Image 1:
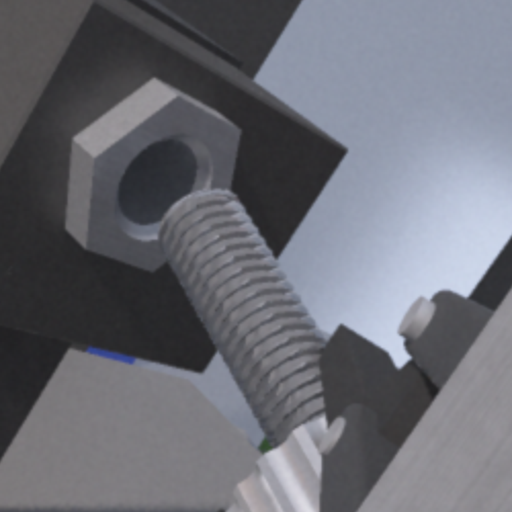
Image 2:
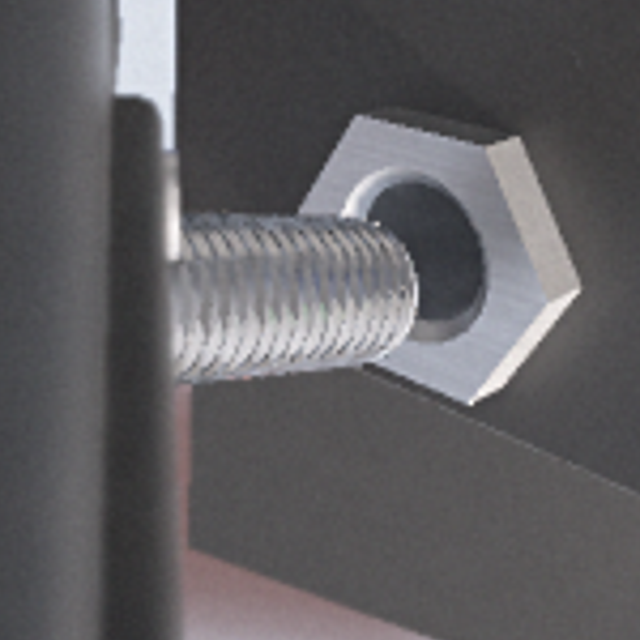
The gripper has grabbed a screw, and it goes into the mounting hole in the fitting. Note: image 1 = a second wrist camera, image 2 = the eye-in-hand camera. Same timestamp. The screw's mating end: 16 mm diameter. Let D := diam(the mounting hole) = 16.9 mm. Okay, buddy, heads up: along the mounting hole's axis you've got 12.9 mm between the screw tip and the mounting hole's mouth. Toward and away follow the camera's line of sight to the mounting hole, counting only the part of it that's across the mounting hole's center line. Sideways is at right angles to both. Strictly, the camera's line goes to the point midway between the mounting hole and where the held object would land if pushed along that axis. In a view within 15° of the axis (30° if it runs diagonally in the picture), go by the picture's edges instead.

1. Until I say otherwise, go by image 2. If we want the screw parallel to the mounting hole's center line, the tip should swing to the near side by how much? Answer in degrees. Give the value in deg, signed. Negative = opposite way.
10.4

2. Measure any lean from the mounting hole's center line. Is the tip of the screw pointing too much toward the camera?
No

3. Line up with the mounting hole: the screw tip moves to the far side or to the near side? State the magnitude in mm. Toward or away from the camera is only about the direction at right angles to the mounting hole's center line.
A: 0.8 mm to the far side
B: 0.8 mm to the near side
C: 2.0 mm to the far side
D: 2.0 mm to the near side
C

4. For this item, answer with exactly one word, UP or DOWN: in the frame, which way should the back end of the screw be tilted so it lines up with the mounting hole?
DOWN

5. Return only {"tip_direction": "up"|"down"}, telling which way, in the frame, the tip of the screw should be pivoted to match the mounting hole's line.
{"tip_direction": "up"}

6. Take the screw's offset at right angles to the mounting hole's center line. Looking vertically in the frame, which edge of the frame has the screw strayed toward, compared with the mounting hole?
The bottom edge

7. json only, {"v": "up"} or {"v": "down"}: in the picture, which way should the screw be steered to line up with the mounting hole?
{"v": "up"}
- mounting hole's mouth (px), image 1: [164, 188]
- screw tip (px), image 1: [198, 221]
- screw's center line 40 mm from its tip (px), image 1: [304, 400]
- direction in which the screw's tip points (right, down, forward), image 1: [-0.43, -0.76, 0.49]
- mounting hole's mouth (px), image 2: [410, 255]
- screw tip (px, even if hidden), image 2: [357, 289]
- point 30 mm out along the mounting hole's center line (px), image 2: [234, 322]
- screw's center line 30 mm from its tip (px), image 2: [178, 296]
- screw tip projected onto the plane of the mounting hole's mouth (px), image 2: [427, 261]
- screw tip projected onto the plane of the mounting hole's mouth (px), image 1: [155, 184]
